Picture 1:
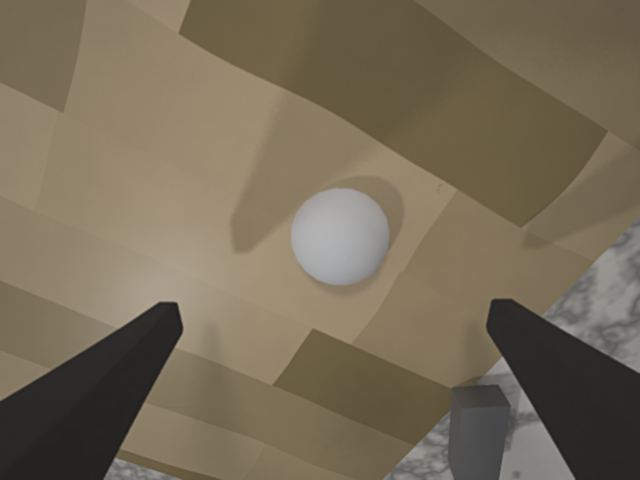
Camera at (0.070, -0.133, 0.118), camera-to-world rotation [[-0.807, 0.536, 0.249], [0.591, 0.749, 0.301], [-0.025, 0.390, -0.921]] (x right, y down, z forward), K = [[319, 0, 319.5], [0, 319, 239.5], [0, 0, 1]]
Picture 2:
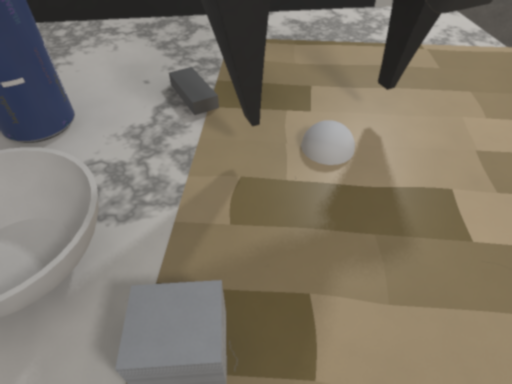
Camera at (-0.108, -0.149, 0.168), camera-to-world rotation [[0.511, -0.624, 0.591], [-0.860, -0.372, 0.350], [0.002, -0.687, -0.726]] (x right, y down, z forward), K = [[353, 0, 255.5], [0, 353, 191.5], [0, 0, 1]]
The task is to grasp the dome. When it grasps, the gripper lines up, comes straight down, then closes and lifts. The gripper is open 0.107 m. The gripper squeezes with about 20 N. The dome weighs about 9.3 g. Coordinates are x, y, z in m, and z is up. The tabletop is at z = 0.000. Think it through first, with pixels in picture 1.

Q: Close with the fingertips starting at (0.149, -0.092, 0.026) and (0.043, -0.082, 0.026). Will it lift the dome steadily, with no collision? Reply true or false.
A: Open fingertips: (218, 342) and (505, 197)
Their height above the table: 0.026 m
Way in: clear.
Between the pads: nothing. They close 0.007 m short of it.
Answer: false
